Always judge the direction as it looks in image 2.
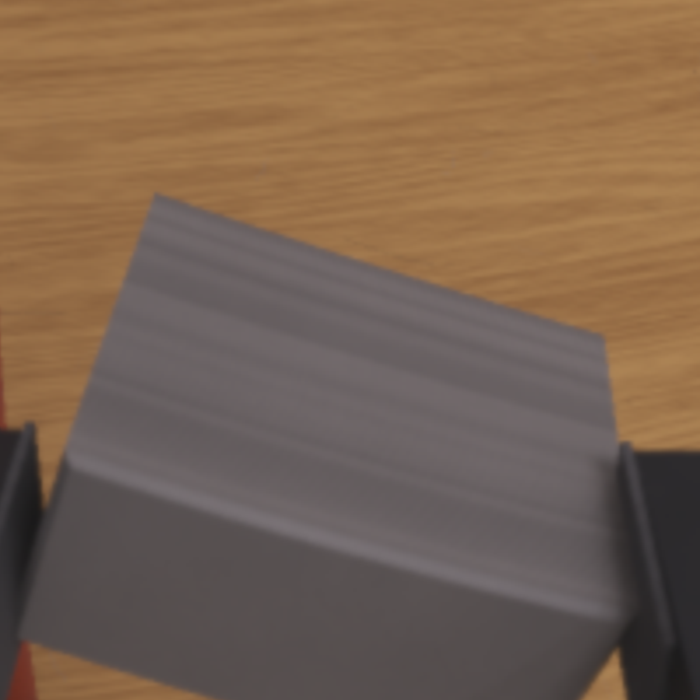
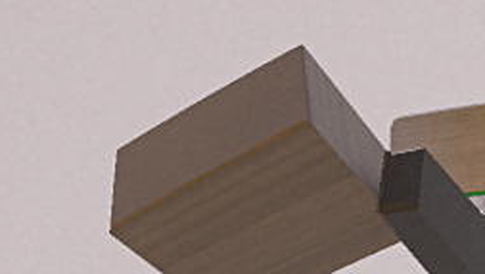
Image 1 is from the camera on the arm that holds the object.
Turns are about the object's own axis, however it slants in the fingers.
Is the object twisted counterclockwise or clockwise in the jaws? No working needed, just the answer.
counterclockwise

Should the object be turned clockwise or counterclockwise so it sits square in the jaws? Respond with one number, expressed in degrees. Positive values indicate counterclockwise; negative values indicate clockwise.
-17

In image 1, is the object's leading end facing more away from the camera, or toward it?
away
